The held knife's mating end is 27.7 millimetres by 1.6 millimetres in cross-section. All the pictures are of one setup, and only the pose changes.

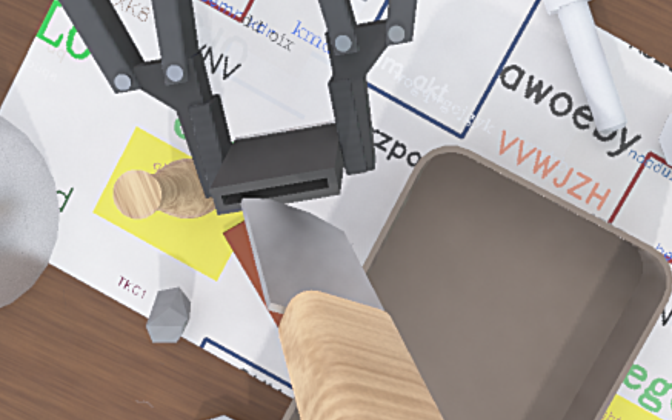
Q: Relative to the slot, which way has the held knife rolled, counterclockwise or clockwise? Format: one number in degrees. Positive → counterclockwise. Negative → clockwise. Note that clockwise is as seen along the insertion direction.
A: -35
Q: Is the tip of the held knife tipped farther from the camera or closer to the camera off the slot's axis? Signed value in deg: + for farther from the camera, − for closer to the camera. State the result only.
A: 6
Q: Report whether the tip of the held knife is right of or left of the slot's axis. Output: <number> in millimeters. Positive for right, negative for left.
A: 4.7
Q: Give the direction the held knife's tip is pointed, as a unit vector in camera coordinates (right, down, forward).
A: [-0.26, -0.38, 0.89]

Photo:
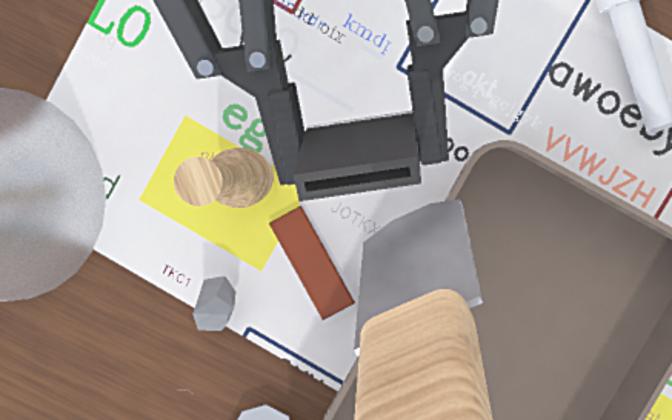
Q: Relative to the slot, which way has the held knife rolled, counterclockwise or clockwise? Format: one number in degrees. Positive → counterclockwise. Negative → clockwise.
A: 16
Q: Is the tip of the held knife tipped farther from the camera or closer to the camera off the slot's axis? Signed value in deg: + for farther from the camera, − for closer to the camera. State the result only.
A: 3
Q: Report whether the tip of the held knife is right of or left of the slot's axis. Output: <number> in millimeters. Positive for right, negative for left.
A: 14.9
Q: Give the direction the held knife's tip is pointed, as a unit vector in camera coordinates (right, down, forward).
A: [-0.02, -0.37, 0.93]

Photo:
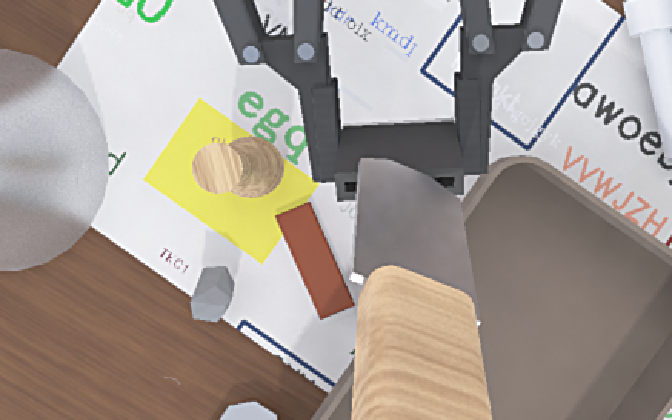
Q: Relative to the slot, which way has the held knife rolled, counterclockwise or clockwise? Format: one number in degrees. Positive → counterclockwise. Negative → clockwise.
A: -27
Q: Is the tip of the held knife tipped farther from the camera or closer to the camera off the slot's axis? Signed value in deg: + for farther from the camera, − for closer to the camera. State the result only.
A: -2
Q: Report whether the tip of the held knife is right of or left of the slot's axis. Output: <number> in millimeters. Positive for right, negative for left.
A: 2.6
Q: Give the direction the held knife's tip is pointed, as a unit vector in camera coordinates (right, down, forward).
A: [-0.03, -0.46, 0.89]

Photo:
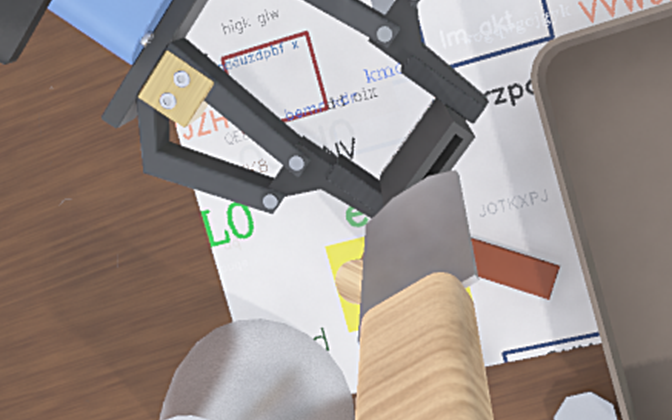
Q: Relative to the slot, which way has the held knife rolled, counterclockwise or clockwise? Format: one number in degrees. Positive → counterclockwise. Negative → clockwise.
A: -21
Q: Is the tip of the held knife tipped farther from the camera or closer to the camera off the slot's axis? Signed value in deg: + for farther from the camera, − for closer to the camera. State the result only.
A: -3
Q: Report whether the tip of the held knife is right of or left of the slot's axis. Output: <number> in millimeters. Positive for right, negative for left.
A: -5.8
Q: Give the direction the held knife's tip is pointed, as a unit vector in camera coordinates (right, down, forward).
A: [-0.02, -0.42, 0.91]

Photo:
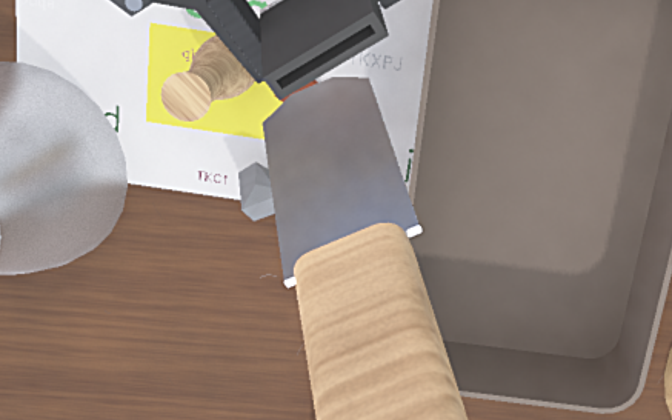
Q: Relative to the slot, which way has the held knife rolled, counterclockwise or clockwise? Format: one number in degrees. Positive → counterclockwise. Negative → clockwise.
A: -9
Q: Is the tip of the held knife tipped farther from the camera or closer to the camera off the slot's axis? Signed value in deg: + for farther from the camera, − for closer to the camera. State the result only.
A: -1
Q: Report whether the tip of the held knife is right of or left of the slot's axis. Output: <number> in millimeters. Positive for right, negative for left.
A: -4.3
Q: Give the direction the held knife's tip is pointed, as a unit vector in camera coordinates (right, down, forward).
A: [-0.20, -0.61, 0.77]

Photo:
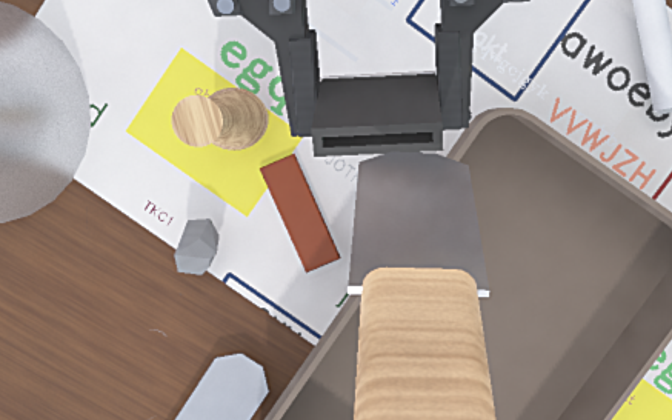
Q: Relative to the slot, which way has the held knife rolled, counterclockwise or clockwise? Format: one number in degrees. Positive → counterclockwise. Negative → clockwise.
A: -5
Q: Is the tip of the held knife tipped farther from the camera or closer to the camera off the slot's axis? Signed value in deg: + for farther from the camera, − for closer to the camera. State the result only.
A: -1
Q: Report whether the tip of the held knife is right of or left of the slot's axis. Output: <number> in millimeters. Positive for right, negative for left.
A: 9.2
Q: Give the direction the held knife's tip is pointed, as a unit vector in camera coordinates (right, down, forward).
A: [-0.02, -0.49, 0.87]

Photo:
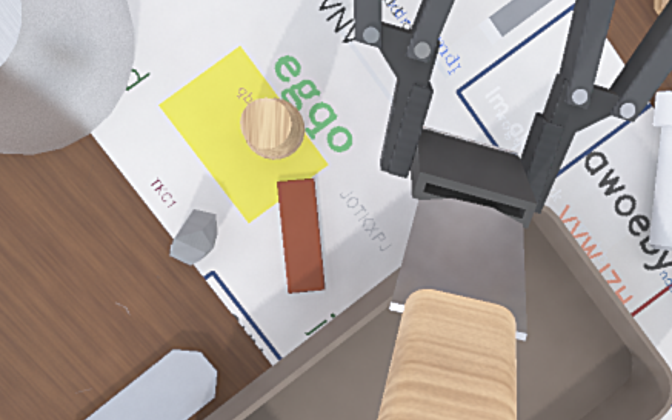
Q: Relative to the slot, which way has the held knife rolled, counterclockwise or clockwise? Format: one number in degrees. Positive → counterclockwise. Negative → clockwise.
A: 5
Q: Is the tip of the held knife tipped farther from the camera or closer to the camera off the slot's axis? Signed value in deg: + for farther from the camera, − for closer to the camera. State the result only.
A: 3
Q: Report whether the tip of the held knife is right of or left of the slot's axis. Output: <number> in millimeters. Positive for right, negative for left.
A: -1.1
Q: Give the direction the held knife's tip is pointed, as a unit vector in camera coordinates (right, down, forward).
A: [0.09, -0.39, 0.92]

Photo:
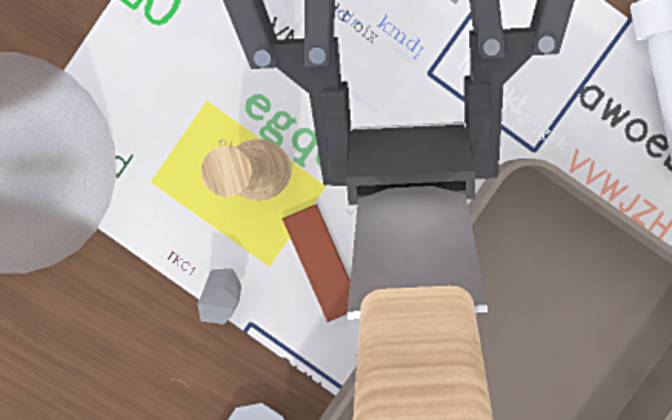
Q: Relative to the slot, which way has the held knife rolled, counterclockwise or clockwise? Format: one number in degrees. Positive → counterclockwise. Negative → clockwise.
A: 0
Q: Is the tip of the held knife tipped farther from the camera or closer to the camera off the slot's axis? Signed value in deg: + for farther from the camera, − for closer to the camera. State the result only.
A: 0
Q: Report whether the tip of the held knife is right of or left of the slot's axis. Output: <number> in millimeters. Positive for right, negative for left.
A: 0.0
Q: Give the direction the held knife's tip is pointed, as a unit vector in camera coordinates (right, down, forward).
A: [-0.02, -0.42, 0.91]
